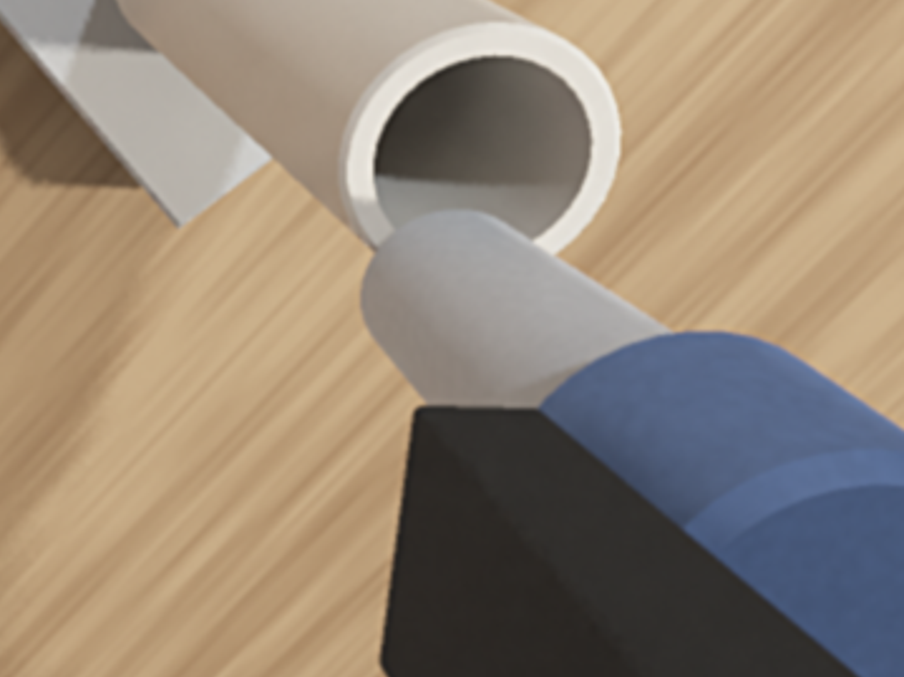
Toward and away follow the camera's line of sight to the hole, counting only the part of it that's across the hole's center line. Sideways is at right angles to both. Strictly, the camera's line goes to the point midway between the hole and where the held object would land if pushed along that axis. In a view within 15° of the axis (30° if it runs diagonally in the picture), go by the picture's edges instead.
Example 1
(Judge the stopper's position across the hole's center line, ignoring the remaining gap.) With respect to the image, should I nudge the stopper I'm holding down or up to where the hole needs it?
up

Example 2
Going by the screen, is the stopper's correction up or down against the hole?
The correction is up on the screen.

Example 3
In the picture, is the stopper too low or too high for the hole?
It's too low in the picture.
